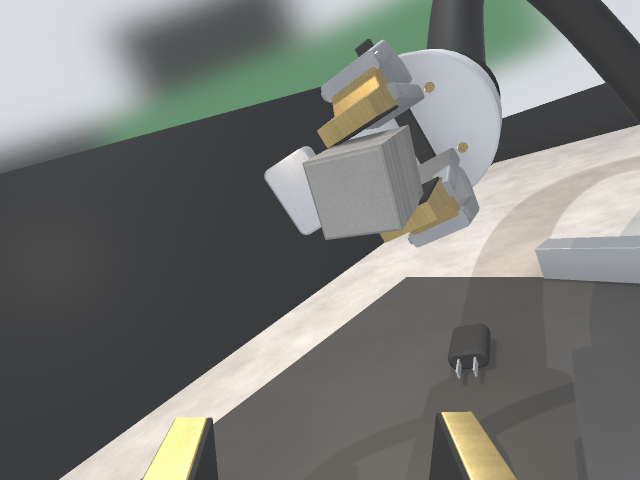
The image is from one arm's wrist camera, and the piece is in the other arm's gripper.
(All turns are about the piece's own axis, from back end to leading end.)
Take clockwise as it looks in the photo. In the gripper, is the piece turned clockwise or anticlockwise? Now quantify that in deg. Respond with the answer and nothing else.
Clockwise, 17 degrees
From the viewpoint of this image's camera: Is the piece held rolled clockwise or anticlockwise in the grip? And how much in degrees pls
Clockwise, 17 degrees
